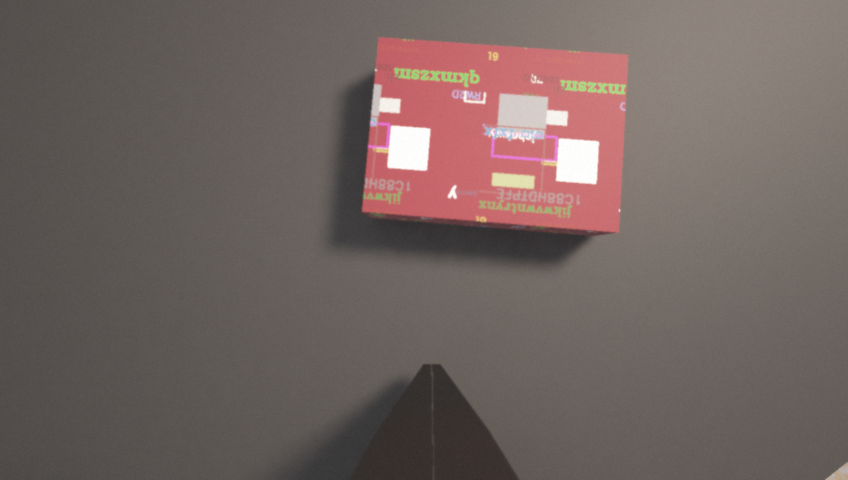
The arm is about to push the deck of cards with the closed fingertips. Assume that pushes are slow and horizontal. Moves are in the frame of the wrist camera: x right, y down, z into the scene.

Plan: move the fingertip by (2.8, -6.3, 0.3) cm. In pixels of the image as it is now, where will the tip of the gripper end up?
(512, 189)

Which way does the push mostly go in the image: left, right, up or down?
up

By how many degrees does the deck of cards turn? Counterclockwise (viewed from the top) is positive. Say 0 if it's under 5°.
12

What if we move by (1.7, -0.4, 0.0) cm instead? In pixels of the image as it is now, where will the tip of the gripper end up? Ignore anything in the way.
(481, 360)

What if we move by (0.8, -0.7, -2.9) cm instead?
(462, 387)
